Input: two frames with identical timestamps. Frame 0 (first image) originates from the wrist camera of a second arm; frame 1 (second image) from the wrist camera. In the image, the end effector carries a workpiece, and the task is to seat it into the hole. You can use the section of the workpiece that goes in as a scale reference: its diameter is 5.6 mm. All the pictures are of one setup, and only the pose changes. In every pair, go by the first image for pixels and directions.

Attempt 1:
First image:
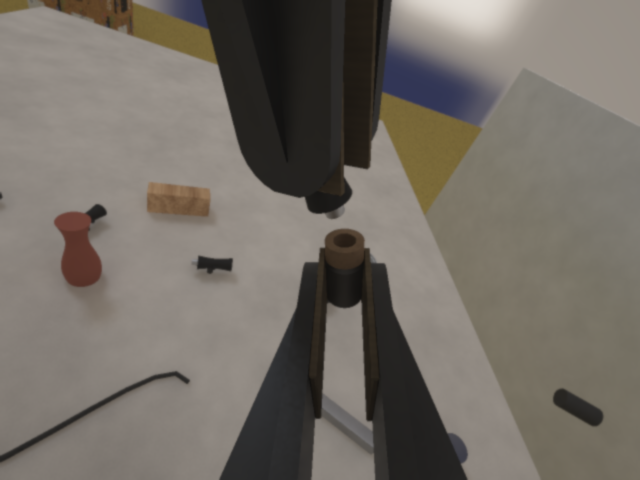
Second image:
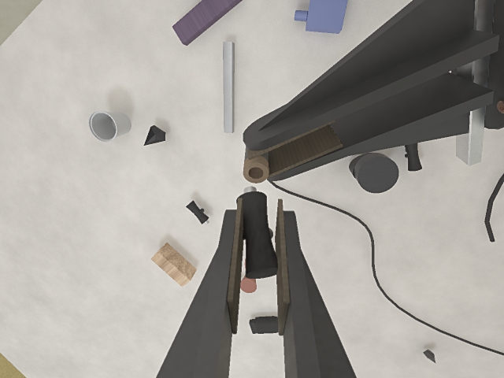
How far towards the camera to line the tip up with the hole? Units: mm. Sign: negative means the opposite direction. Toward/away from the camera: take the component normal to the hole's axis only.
3.9
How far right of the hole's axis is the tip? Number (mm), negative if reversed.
-2.4
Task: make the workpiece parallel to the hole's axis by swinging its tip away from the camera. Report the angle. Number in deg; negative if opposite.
-1.6
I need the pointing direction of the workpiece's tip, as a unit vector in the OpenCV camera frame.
[0.36, 0.73, 0.57]

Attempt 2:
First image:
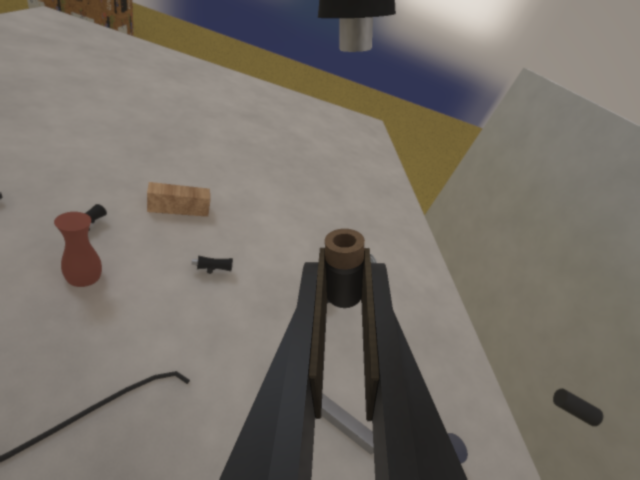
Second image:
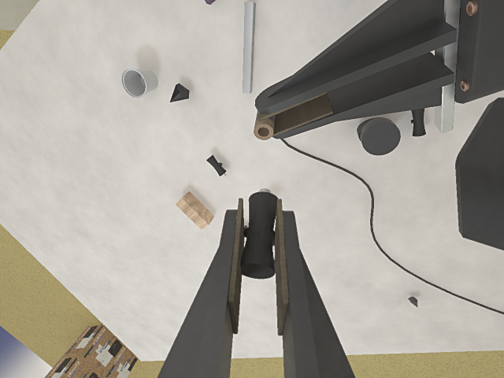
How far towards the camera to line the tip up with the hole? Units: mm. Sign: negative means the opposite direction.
-6.2
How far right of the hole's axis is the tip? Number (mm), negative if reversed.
1.8
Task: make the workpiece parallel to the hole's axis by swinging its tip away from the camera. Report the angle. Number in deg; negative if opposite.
0.0
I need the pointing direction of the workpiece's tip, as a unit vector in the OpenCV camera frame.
[0.04, 0.79, 0.61]

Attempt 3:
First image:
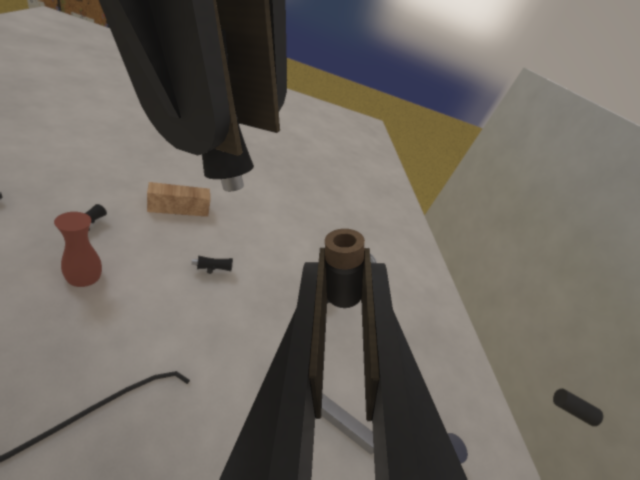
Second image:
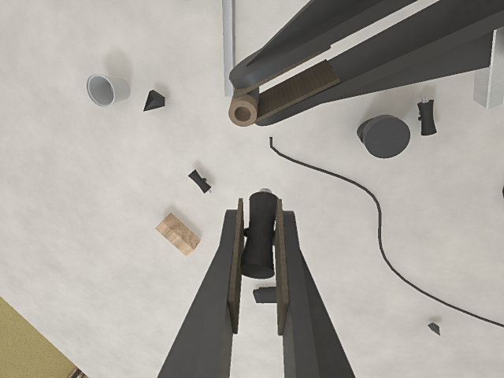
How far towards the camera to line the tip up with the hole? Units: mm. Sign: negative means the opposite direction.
9.7
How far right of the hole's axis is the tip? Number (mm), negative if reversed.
-28.4
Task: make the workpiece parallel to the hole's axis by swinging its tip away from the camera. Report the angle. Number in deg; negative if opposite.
6.2
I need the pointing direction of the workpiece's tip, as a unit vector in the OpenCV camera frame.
[0.10, 0.85, 0.52]

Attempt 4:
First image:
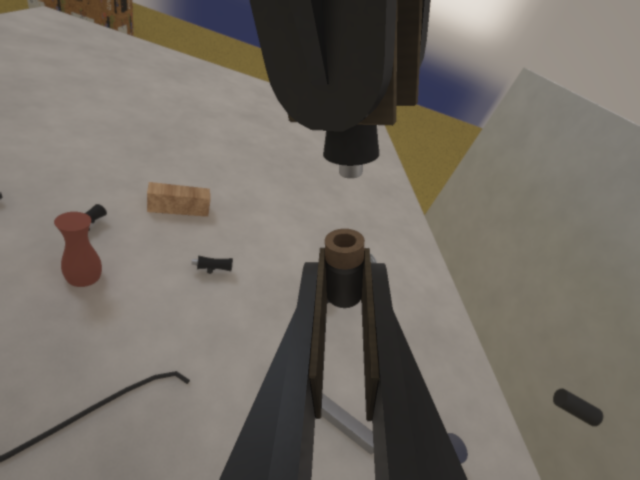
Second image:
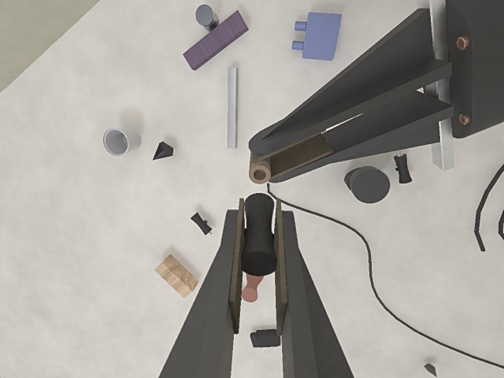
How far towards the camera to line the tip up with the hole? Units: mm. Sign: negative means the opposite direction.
-0.8
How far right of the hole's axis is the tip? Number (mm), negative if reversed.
1.4
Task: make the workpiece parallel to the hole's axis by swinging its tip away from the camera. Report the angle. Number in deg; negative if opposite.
-0.3
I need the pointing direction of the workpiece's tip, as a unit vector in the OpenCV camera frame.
[0.04, 0.79, 0.61]

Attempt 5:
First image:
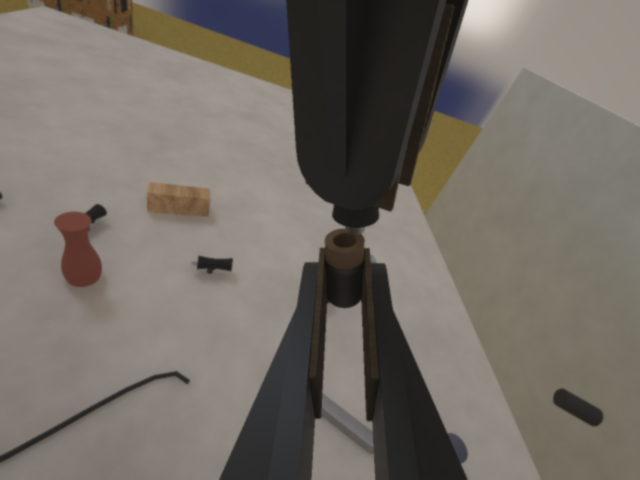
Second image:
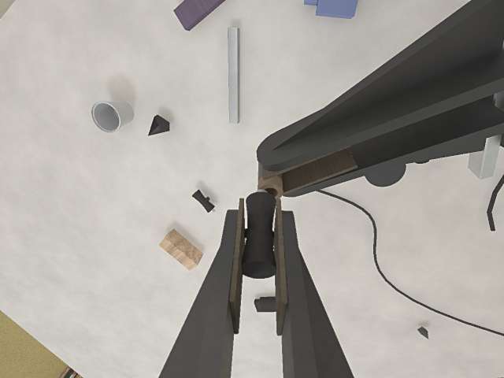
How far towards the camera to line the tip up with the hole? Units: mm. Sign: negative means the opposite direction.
2.9
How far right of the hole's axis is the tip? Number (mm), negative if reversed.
2.8
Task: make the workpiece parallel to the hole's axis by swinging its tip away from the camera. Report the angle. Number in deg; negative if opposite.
1.1
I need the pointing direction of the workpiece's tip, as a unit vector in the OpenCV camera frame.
[0.03, 0.81, 0.59]
